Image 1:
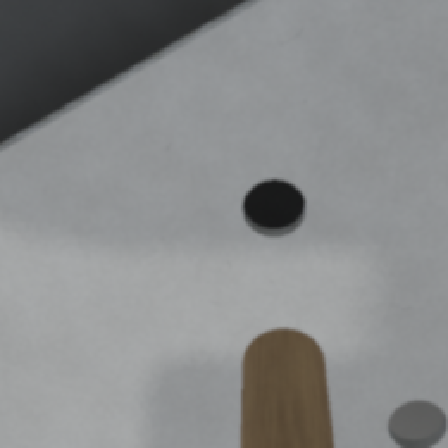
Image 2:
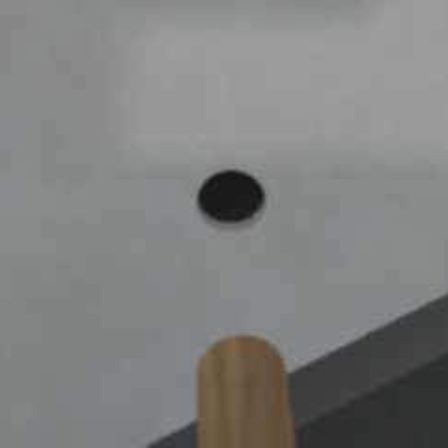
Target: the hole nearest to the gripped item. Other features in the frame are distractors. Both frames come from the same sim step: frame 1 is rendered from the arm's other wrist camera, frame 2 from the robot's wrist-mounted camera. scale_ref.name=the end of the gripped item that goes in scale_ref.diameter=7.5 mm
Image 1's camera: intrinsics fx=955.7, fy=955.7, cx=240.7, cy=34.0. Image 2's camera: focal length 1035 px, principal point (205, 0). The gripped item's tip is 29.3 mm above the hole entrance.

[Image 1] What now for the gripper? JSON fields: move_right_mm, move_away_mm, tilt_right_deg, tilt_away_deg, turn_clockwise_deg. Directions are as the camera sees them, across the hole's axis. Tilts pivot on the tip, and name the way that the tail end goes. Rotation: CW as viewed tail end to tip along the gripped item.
{"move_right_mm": 0.0, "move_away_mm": -0.1, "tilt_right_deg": 1, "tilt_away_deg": 0, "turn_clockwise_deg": 0}
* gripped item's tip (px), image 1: (283, 364)
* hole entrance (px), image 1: (274, 208)
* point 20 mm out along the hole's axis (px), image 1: (279, 304)
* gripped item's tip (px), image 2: (241, 373)
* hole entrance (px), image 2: (231, 201)
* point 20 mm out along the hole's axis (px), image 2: (237, 308)
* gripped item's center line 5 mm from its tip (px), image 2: (244, 414)
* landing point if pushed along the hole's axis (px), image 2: (230, 200)
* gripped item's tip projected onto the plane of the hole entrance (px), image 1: (274, 209)
